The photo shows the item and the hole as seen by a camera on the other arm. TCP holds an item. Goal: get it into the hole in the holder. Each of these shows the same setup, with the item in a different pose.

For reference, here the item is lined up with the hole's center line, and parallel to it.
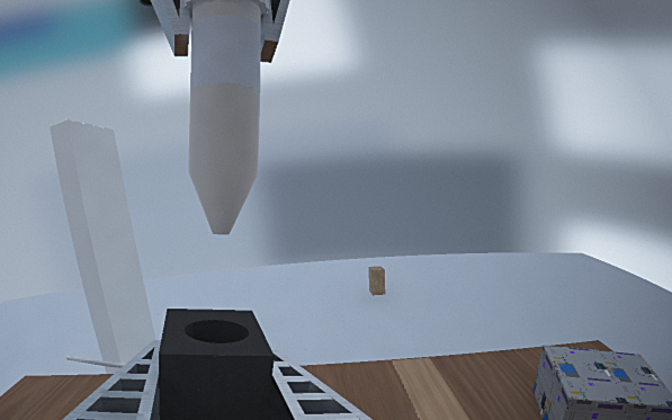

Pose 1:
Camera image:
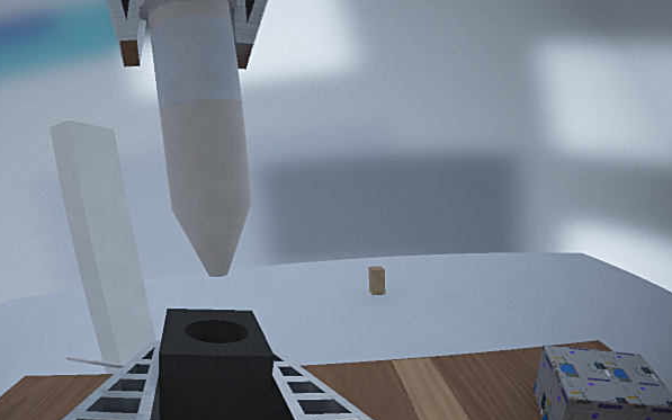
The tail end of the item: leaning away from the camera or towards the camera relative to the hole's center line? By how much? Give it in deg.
2.3 degrees towards

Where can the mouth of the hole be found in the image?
[216, 330]

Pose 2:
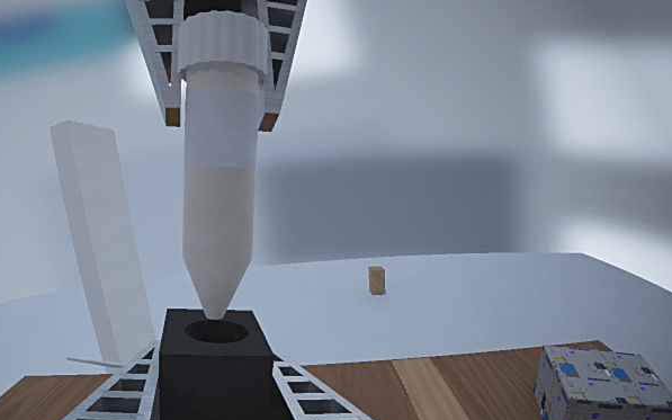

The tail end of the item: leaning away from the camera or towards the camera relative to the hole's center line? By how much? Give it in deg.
1.8 degrees away

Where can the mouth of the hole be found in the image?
[216, 330]

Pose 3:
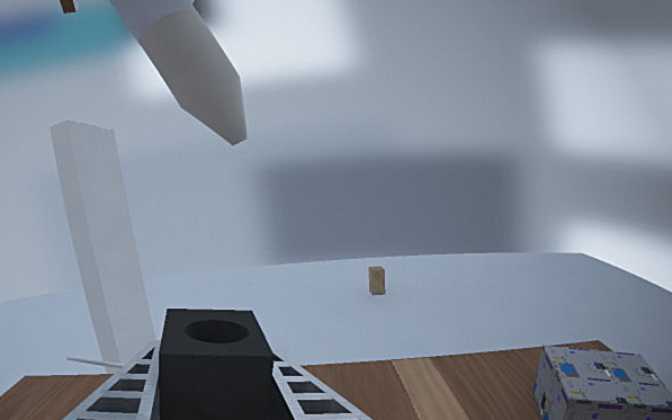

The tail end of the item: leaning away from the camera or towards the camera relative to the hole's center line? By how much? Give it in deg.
6.6 degrees towards

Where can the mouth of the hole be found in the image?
[216, 330]

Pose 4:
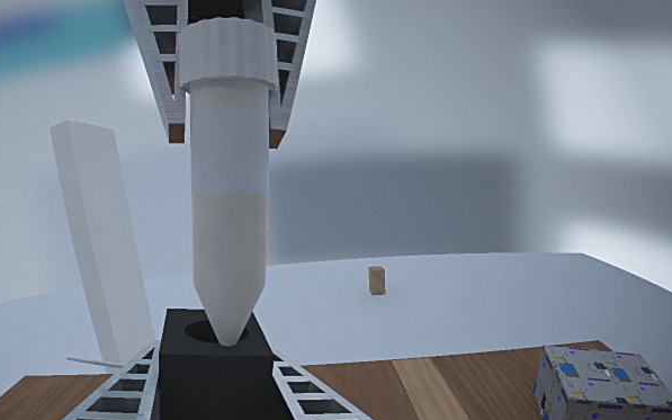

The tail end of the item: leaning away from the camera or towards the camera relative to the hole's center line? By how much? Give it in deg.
1.7 degrees towards

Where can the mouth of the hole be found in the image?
[216, 330]

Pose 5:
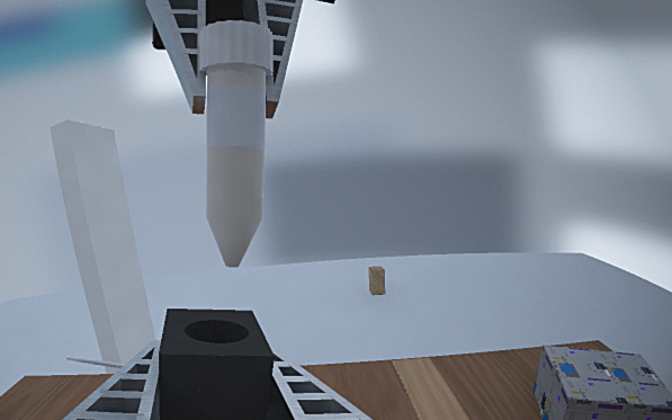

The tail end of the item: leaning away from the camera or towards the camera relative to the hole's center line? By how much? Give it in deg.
3.0 degrees towards

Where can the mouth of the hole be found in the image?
[216, 330]

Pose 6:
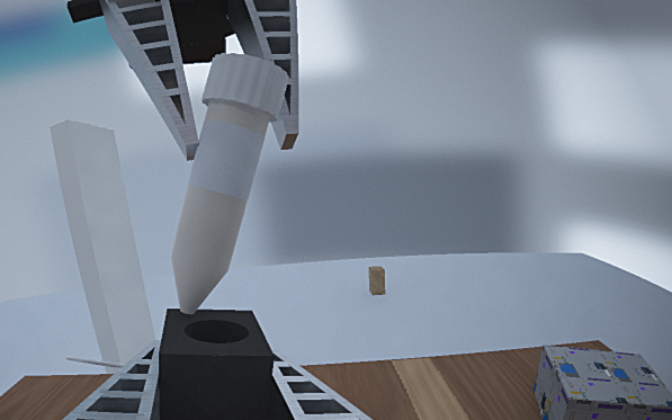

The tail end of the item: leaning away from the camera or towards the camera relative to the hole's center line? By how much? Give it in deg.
1.6 degrees towards

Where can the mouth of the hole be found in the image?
[216, 330]

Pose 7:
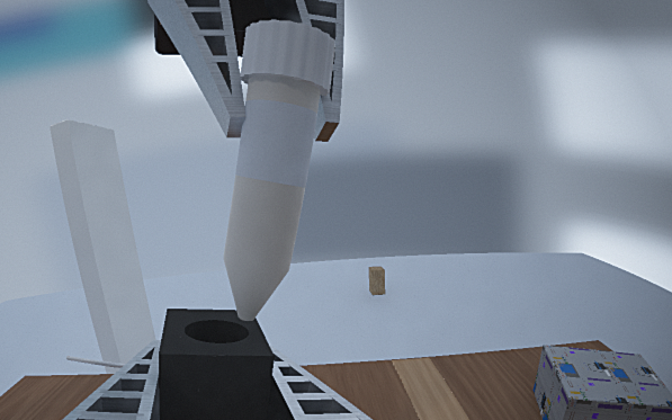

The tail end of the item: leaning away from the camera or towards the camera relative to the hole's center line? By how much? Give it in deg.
4.4 degrees towards

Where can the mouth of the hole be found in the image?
[216, 330]
